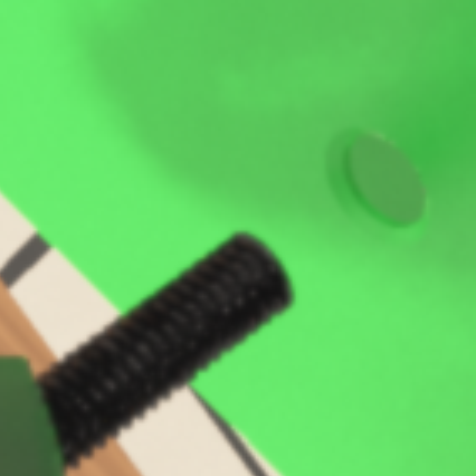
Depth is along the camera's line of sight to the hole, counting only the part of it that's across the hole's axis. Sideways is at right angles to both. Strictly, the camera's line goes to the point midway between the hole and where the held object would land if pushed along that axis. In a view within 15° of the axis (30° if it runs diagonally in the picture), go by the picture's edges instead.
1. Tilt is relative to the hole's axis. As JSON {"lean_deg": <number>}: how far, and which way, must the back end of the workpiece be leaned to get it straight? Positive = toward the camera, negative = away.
{"lean_deg": 11}
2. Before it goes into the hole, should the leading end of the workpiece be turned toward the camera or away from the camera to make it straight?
away
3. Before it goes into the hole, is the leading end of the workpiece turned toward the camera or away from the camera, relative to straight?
toward
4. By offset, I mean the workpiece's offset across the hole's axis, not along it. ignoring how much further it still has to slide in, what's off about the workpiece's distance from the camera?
it's too far
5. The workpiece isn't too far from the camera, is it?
Yes, it is.
